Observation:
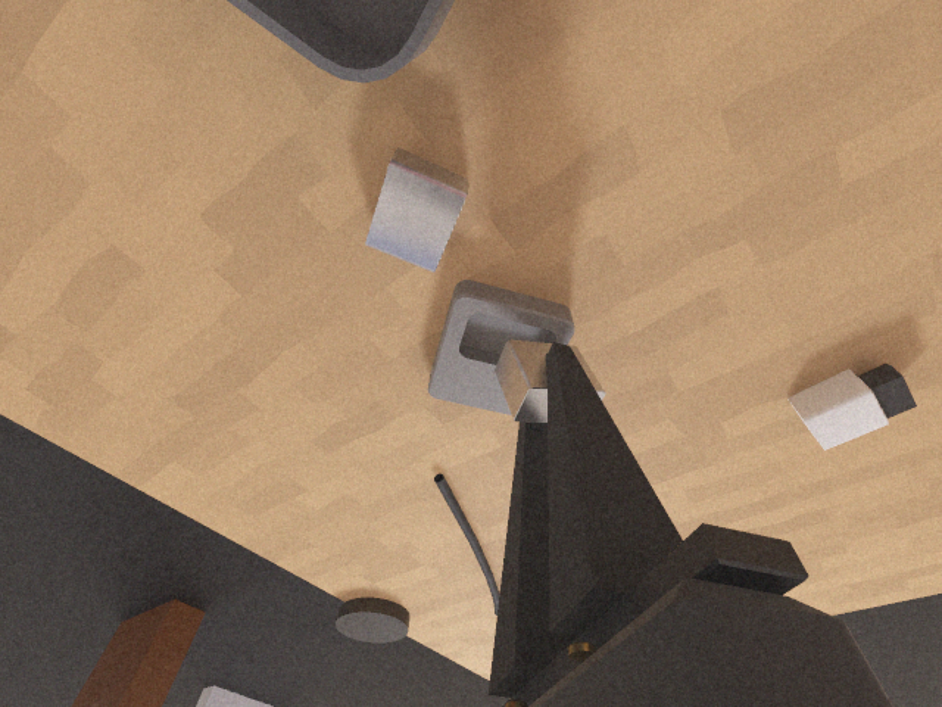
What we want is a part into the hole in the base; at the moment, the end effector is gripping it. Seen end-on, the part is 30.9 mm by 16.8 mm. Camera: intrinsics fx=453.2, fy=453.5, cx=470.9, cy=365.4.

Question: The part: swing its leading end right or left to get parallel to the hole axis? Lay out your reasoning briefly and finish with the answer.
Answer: Leading end at (536, 359)
10 mm back along its center line: (544, 376)
If it were straight, that would be at (538, 375)
The difference has a component of 6.6 px right
At about 2.71 px/mm, that's 6.6 / 2.71 = 2.4 mm
Its rear end leans asin(2.4 / 10) = 14° that way, so its leading end points left
Answer: right
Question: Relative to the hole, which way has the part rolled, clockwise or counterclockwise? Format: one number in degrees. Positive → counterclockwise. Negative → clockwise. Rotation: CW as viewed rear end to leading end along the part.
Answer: -1
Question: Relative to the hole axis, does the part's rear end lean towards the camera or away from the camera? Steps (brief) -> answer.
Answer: Leading end at (536, 359)
10 mm back along its center line: (544, 376)
If it were straight, that would be at (538, 375)
The difference has a component of 2.2 px away from the camera
At about 2.05 px/mm, that's 2.2 / 2.05 = 1.1 mm
Its rear end leans asin(1.1 / 10) = 6° that way, so its leading end points towards the camera
Answer: away
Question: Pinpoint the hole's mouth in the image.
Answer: (507, 344)
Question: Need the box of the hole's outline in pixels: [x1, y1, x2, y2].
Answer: [456, 310, 560, 375]
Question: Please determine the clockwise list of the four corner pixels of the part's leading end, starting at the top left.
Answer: (507, 338), (578, 345), (561, 377), (493, 372)
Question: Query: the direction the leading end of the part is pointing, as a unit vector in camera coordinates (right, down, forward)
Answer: [-0.23, -0.66, 0.72]
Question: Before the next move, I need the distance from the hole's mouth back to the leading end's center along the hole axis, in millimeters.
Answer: 10.1
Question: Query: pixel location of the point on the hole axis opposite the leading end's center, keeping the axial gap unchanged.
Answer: (507, 359)
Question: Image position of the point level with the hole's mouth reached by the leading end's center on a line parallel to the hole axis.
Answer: (534, 344)
